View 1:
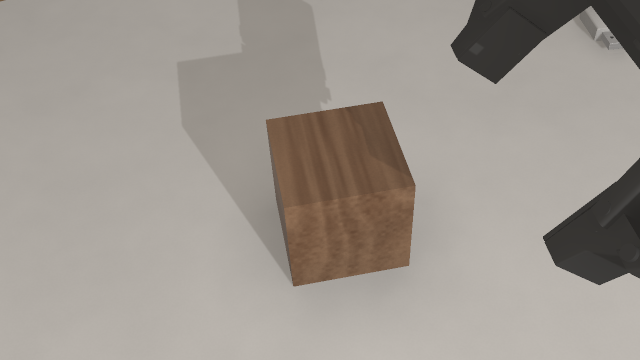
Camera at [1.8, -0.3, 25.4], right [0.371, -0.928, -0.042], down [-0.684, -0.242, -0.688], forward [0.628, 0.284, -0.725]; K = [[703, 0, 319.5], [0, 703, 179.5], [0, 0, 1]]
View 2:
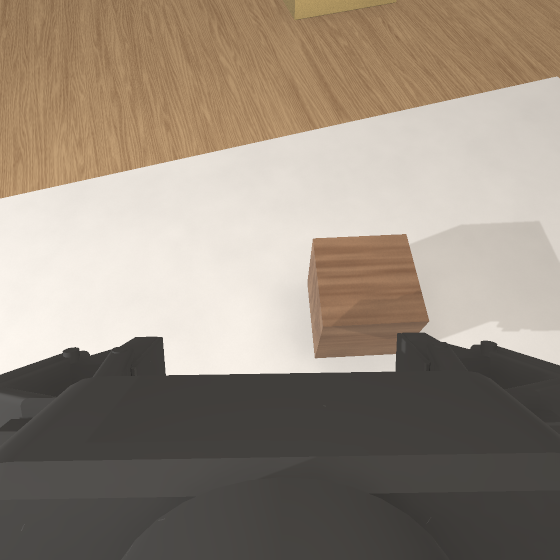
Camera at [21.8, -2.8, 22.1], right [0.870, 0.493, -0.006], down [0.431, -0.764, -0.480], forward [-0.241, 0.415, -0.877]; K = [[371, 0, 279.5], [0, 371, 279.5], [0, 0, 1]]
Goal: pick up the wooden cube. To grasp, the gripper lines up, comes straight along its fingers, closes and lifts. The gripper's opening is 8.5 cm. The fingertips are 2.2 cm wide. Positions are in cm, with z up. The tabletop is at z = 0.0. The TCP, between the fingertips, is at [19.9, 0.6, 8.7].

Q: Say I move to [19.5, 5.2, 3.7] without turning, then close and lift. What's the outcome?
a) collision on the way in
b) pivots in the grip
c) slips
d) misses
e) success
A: a

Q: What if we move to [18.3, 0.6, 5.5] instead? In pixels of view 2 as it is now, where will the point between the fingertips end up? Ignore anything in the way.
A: [251, 365]

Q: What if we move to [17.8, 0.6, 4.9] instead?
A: [242, 363]

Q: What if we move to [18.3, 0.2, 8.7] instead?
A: [239, 348]

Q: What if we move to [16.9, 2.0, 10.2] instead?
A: [227, 278]

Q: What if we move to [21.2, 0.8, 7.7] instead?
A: [313, 379]

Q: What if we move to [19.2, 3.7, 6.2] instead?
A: [301, 312]

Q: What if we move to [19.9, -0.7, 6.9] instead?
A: [265, 402]
